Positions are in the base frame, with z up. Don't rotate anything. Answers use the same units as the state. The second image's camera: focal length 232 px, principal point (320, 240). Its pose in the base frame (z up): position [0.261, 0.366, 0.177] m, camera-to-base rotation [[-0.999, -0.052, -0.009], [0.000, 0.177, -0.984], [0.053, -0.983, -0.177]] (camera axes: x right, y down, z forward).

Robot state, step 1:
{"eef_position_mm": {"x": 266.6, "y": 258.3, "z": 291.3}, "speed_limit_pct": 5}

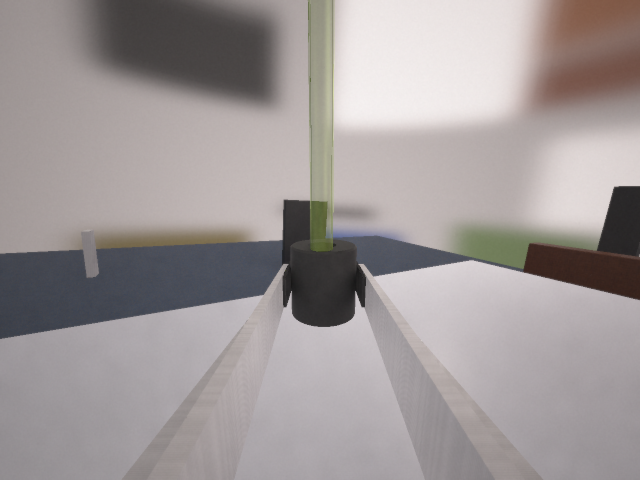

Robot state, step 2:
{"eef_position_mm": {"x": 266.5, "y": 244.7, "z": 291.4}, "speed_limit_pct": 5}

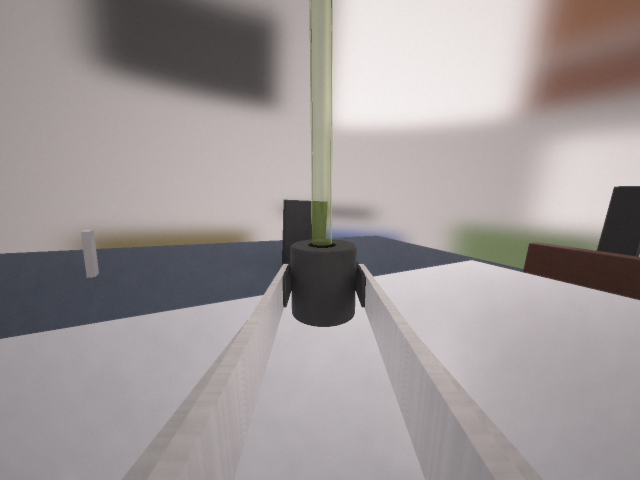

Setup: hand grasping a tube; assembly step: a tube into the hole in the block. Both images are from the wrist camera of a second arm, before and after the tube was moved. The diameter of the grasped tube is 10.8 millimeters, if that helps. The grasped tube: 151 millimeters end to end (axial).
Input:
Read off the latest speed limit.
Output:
5%
